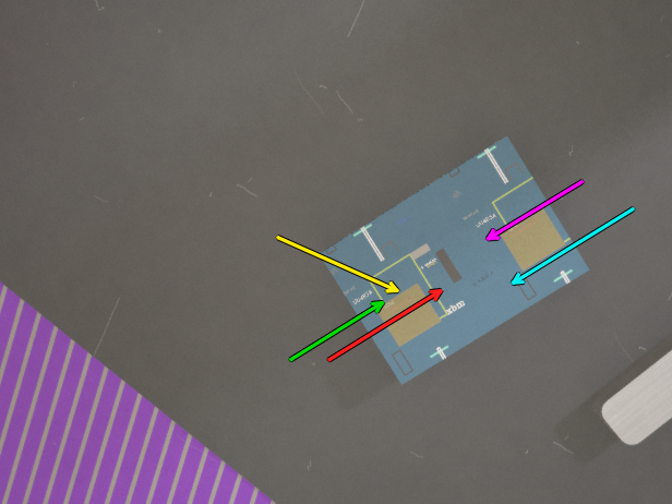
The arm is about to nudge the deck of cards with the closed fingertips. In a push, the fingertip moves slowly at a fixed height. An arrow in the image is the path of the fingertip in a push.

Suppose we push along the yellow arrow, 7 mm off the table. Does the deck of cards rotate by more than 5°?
Yes.
